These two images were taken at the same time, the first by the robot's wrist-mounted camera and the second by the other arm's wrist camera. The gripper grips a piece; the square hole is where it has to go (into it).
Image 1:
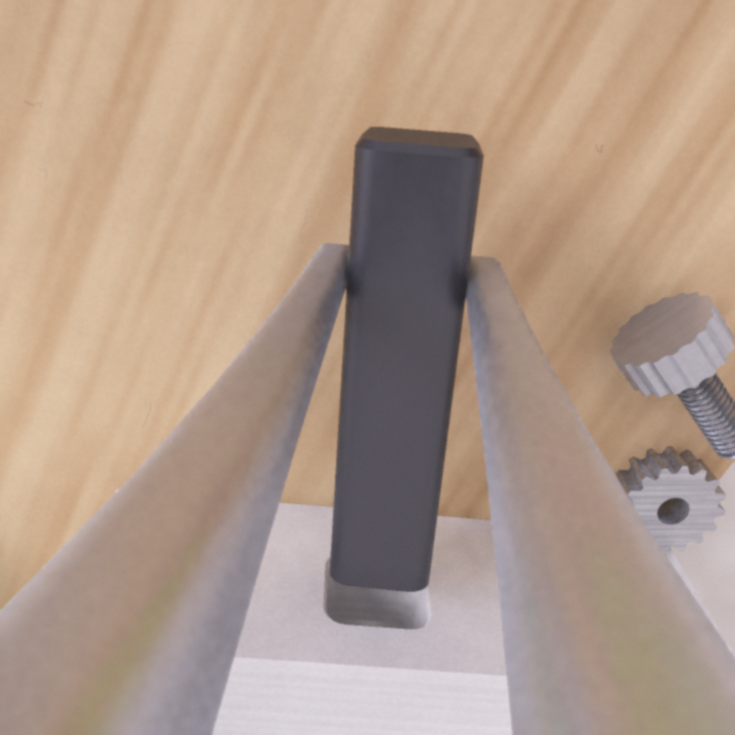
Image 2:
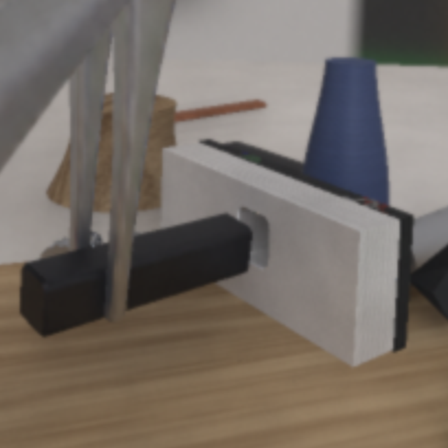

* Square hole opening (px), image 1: (376, 589)
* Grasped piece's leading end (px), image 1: (380, 560)
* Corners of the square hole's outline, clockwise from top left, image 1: (328, 553), (421, 560), (430, 628), (325, 621)
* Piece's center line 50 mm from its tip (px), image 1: (405, 292)
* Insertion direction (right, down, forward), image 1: [-0.11, 0.90, 0.41]
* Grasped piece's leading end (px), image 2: (237, 241)
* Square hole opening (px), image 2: (252, 237)
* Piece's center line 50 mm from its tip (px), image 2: (105, 279)
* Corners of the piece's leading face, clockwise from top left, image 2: (226, 213), (253, 229), (248, 271), (222, 253)
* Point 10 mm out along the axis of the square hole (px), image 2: (228, 244)
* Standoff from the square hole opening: 6 mm
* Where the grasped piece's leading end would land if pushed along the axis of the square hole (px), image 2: (252, 237)
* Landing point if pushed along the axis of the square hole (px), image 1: (376, 588)

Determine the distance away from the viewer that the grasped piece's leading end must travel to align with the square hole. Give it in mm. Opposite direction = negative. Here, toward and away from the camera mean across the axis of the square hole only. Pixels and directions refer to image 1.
0

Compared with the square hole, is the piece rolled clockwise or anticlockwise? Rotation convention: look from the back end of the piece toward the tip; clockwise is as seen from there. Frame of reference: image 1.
Clockwise

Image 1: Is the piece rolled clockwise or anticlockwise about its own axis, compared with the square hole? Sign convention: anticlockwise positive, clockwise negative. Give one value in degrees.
-5

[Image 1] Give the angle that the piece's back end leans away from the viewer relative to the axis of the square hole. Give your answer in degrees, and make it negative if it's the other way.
0

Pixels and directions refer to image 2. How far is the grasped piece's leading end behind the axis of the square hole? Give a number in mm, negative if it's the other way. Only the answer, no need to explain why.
0
